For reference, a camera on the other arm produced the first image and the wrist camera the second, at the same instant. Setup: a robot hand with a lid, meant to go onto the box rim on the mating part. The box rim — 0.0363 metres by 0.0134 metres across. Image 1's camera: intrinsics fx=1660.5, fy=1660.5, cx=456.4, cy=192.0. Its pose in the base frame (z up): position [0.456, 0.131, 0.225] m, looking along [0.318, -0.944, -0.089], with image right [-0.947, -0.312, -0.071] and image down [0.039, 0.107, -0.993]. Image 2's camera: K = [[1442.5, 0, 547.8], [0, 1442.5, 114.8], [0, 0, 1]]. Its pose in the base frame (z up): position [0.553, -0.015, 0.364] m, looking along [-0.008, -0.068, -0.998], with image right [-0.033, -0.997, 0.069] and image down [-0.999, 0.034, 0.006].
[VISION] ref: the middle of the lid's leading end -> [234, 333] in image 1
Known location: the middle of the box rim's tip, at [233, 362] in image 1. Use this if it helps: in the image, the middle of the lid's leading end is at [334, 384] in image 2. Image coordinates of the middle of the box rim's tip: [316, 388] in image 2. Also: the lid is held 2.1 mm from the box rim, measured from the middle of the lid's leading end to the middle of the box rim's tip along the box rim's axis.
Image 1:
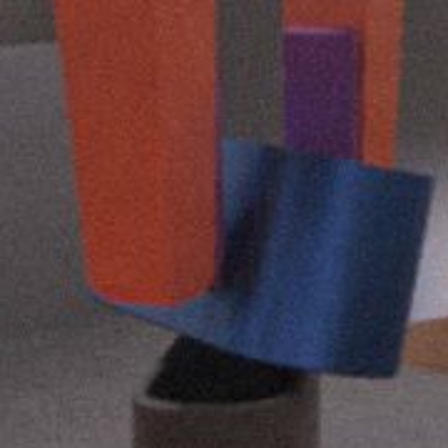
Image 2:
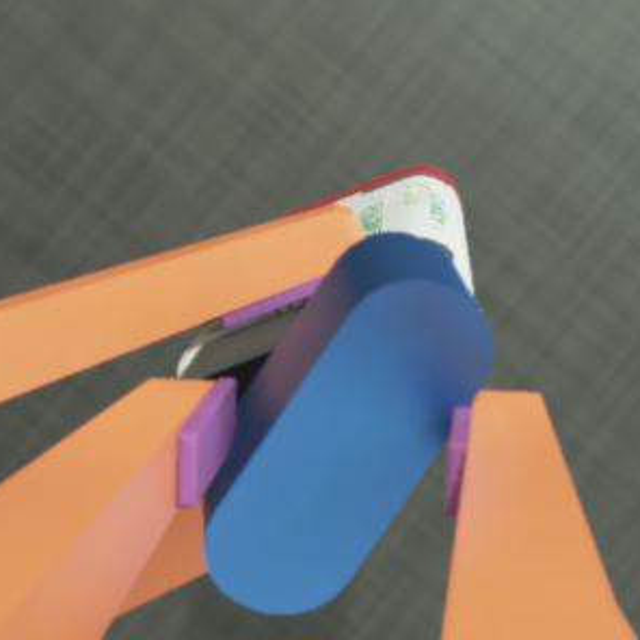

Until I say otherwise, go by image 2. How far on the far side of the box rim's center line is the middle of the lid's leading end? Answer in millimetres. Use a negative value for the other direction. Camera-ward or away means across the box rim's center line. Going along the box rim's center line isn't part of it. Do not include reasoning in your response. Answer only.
-1.6

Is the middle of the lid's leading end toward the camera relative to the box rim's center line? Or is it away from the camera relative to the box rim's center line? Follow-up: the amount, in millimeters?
Toward, 1.6 mm
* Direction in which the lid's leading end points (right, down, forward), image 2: [-0.23, -0.22, 0.95]
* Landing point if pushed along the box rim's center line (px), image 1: [234, 357]

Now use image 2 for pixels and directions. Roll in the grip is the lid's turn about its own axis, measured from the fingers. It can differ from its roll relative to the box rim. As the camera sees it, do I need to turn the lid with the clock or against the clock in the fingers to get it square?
against
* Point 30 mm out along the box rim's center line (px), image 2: [290, 473]
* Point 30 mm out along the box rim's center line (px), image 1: [228, 19]
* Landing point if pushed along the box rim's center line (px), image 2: [335, 379]

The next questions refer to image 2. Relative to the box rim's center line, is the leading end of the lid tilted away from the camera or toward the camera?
Toward

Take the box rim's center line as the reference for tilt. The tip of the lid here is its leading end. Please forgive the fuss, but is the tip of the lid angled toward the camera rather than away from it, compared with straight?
Yes

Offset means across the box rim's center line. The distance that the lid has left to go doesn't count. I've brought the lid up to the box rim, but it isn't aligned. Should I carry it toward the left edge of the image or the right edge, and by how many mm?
The left edge, 1.9 mm

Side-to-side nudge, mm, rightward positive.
-1.9 mm

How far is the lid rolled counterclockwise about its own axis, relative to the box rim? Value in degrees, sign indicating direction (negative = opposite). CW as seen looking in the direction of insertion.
35
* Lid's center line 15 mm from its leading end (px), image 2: [348, 441]
